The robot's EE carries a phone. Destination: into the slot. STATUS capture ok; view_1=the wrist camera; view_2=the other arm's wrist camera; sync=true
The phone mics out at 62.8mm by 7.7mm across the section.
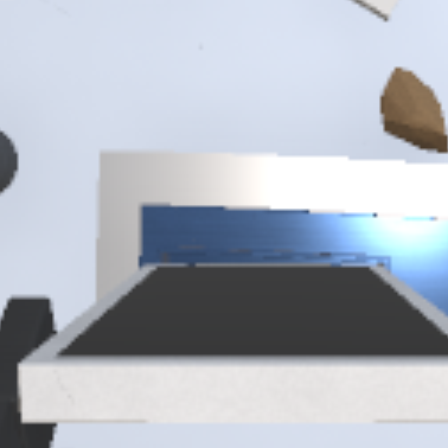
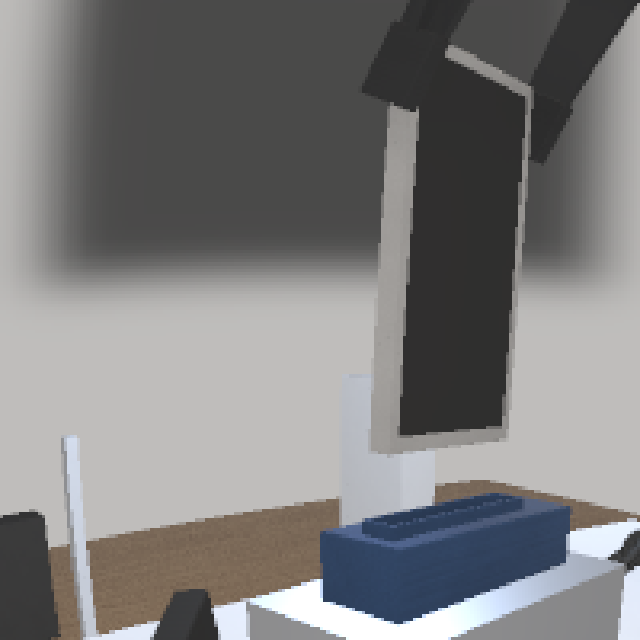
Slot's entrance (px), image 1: (273, 274)
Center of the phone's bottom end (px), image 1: (262, 277)
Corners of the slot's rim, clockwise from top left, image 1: (161, 253), (385, 262), (383, 296), (160, 287)
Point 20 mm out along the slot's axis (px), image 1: (273, 280)
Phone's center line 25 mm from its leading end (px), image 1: (262, 289)
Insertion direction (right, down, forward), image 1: [0.00, -0.19, 0.98]
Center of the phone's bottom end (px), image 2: (444, 445)
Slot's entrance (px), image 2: (449, 506)
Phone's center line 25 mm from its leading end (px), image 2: (449, 368)
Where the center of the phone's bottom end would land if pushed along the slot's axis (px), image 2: (442, 507)
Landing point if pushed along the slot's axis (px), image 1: (262, 272)
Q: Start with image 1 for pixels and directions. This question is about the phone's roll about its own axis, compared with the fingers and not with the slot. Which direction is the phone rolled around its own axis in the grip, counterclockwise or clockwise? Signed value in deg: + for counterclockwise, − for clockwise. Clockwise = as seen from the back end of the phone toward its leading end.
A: 0
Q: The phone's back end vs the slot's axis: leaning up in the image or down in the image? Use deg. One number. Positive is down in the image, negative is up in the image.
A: +2
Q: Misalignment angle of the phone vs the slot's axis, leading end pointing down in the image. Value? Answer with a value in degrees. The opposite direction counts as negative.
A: -2
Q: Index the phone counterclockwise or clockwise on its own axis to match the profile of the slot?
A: Clockwise
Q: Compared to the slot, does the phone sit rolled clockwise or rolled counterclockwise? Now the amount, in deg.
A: 2° counterclockwise
